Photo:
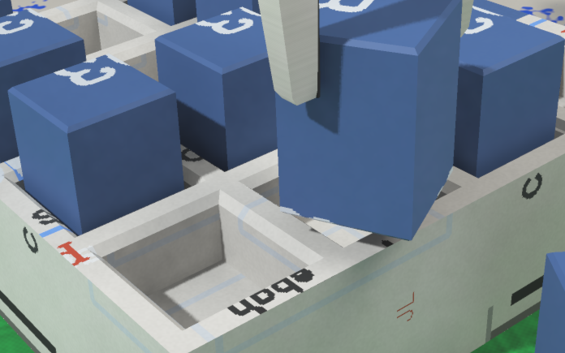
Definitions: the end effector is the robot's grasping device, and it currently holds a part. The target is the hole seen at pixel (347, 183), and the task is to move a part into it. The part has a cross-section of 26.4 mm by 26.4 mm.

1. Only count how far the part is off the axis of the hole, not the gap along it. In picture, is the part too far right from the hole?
Yes

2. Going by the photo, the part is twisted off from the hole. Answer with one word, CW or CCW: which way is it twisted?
CCW

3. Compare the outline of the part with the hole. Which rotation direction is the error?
Counterclockwise

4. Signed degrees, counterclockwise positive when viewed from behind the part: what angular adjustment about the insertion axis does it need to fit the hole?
-26

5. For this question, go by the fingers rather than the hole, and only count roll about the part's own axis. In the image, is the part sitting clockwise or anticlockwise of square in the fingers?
anticlockwise

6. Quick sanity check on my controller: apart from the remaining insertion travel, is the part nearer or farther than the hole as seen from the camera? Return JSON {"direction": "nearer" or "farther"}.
{"direction": "nearer"}

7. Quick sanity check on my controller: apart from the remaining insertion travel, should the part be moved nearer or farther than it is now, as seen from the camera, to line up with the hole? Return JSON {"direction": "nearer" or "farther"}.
{"direction": "farther"}
